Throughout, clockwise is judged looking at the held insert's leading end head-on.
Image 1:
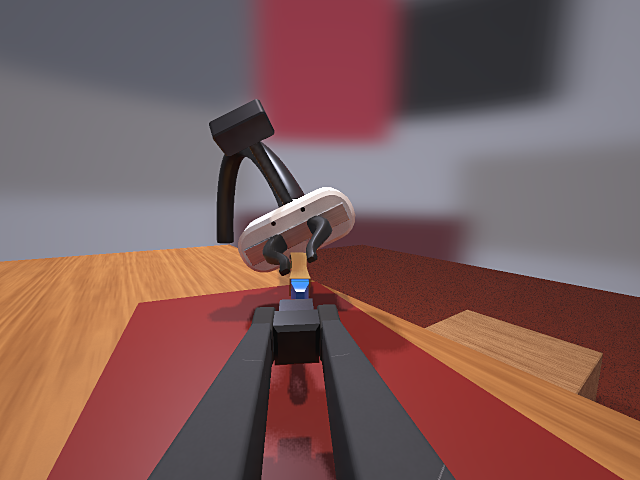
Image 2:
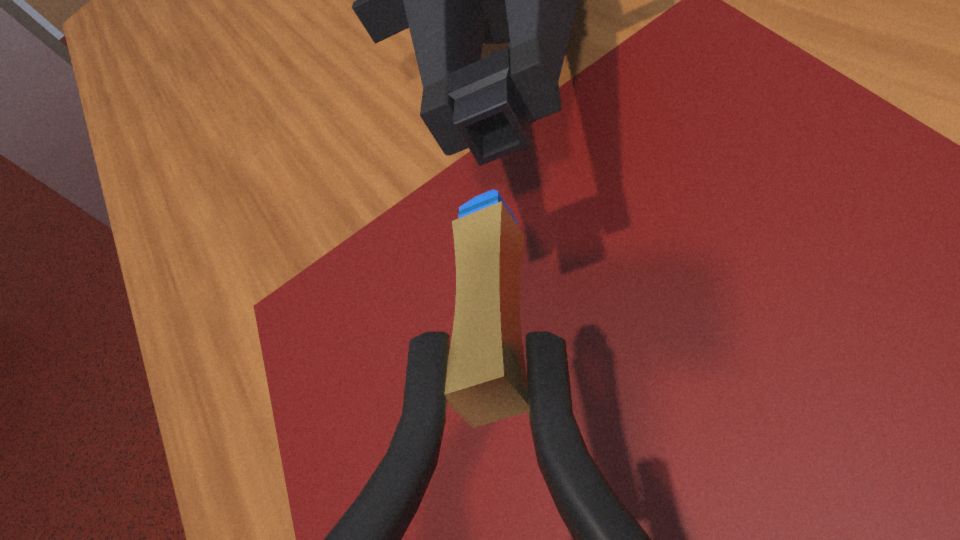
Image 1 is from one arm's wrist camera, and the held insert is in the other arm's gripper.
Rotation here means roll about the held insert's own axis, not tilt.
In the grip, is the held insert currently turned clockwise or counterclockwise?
Clockwise
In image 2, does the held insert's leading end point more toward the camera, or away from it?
Away
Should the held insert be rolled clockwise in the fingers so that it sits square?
No
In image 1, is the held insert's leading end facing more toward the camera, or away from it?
Toward
